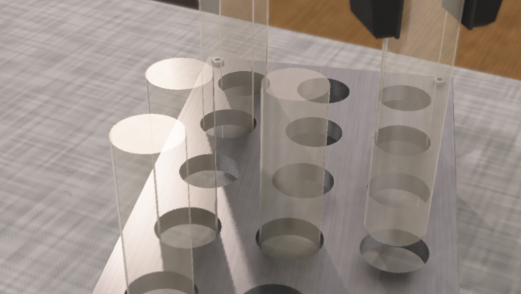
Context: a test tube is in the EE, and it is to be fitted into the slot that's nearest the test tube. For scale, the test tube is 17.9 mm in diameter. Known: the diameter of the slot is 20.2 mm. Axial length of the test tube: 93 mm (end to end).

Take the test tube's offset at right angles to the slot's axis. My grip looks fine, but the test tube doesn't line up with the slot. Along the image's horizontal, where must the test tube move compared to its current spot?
To the right of it.
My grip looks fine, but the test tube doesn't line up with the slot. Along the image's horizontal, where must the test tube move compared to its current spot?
To the right of it.
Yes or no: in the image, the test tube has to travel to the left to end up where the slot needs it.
No
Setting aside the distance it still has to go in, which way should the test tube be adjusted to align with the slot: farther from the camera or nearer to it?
Nearer
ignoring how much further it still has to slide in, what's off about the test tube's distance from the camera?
it's too far
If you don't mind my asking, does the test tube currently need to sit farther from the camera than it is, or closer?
closer
